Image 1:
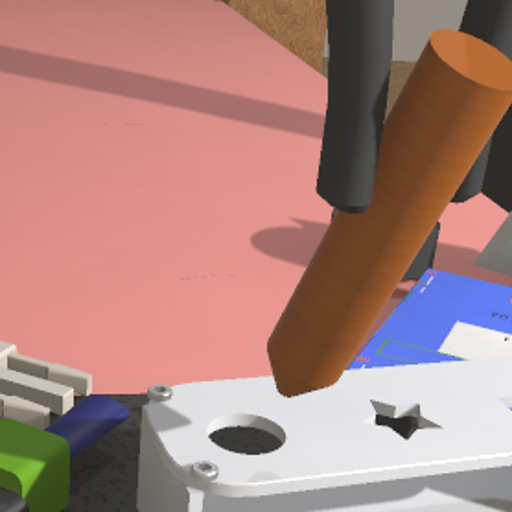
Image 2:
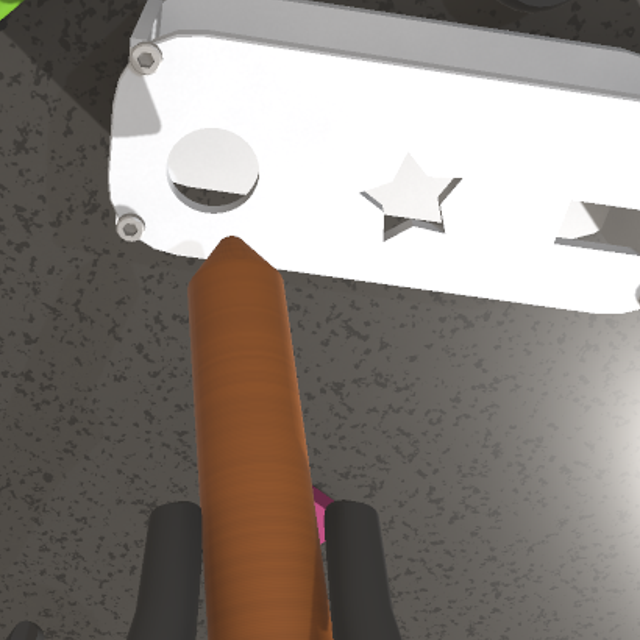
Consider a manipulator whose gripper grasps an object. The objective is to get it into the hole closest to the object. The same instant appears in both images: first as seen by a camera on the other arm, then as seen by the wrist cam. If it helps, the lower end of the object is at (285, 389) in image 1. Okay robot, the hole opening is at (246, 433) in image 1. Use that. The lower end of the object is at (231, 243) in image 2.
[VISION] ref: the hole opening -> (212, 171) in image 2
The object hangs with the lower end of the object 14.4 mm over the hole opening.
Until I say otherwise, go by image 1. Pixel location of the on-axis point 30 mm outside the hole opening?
(260, 311)
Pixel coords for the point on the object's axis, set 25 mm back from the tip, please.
(333, 307)
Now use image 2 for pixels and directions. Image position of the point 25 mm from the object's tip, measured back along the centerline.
(242, 361)
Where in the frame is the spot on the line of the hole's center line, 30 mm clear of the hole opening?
(203, 249)
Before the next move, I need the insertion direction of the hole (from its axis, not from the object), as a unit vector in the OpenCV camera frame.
[0.04, -0.53, 0.85]
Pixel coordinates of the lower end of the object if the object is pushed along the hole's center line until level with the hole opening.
(233, 207)
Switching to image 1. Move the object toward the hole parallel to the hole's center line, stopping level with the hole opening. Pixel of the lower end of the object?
(278, 447)
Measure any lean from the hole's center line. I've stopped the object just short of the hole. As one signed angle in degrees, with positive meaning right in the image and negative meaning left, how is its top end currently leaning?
17°
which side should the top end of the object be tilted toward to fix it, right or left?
left
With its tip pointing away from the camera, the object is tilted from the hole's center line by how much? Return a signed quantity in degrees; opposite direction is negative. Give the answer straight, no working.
15
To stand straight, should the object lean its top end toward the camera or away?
away
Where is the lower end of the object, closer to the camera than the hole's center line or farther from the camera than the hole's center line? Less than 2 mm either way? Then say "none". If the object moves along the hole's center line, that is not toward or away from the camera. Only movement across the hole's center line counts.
Closer
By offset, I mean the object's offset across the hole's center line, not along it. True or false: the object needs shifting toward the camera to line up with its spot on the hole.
False
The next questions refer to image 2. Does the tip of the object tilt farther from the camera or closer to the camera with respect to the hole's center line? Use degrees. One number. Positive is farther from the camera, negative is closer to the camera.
-21
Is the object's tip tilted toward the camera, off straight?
Yes.
